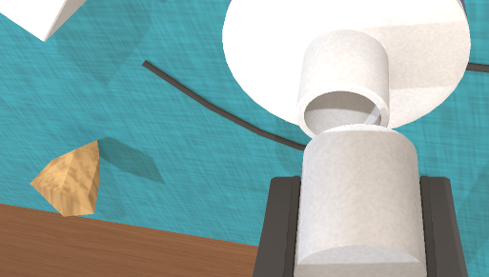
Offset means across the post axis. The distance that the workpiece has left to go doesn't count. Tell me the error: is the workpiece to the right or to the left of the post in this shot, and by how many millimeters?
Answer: To the right, 4.0 millimeters
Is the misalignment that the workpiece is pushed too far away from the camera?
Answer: Yes
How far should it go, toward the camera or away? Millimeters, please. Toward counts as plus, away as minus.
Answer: +6.9 mm
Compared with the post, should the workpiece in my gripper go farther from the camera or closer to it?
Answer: It should go closer to the camera.
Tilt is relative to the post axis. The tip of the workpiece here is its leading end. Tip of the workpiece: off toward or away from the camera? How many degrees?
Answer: Toward, 4°
